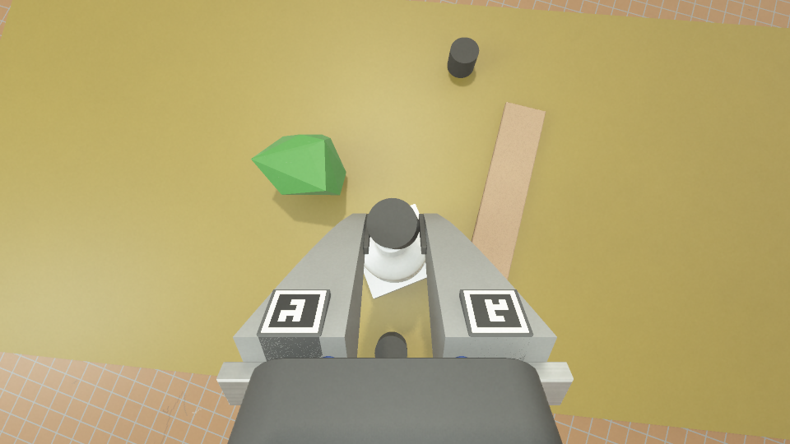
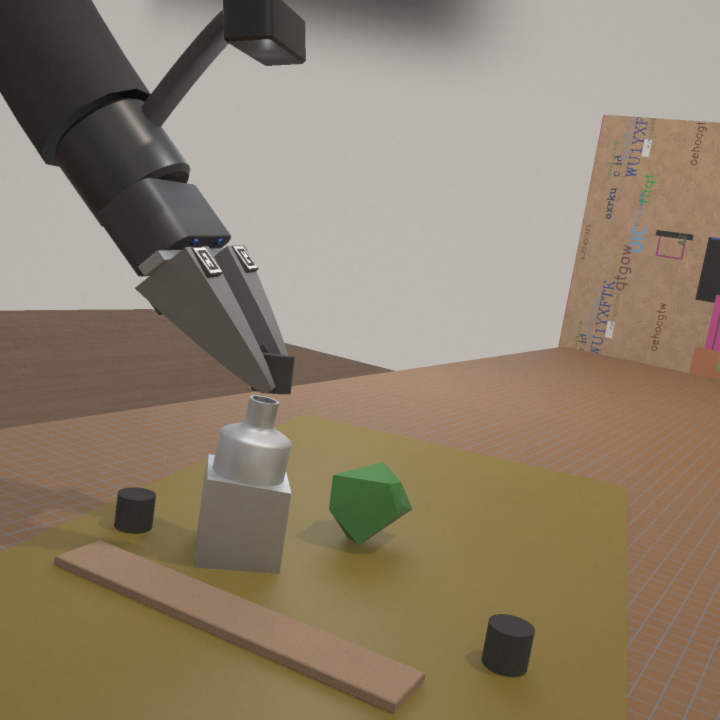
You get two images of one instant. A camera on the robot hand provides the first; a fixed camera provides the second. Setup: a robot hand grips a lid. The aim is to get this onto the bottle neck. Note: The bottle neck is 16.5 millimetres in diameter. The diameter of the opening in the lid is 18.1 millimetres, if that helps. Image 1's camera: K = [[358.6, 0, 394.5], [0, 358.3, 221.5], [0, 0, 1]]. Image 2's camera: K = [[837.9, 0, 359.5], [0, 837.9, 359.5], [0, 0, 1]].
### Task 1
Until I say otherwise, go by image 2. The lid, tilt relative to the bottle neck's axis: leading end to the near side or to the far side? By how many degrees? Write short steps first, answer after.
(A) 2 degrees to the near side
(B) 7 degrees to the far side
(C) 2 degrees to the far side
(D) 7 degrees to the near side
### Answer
If it were straight, the lid would be seen about 78° from end-on
It's seen about 85° from end-on
Its rear end leans 85 - 78 = 7° to the far side, so its leading end points to the near side
=> D
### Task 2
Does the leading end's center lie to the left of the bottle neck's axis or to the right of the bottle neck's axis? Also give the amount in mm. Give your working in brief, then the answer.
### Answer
Leading end at [270, 391], bottle neck at [264, 399]
Gap along the axis ≈ 5.9 mm
Pushed straight on, it lands at [268, 402]
Its miss has a component of 4.4 px right
Scale that way ≈ 1.85 px/mm
Offset = 4.4 / 1.85 = 2.4 mm
=> Right, 2.4 mm
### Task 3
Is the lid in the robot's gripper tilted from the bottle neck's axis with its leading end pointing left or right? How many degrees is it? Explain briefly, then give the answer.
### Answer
Leading end at [270, 391]
20 mm back along its center line: [274, 354]
If it were straight, that would be at [278, 356]
The difference has a component of 4.0 px left
At about 1.87 px/mm, that's 4.0 / 1.87 = 2.1 mm
Its rear end leans asin(2.1 / 20) = 6° that way, so its leading end points right
=> Right, 6 degrees
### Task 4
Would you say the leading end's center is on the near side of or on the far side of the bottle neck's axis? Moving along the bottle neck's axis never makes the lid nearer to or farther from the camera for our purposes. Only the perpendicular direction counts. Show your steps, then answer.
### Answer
Leading end at [270, 391], bottle neck at [264, 399]
Gap along the axis ≈ 5.9 mm
Pushed straight on, it lands at [268, 402]
Its miss has a component of 1.7 px to the near side
Scale that way ≈ 0.4 px/mm
Offset = 1.7 / 0.4 = 4.2 mm
=> Near side
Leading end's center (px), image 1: [397, 227]
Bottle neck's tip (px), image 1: [390, 236]
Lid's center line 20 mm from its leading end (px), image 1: [391, 223]
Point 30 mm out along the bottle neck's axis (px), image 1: [386, 222]
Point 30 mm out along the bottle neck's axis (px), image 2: [276, 346]
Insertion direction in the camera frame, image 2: [-0.23, 0.96, 0.14]
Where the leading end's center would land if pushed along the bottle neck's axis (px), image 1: [397, 229]
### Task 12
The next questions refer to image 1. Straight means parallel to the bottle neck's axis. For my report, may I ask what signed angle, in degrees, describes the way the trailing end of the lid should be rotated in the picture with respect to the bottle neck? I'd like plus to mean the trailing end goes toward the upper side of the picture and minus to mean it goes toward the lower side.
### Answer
+8°
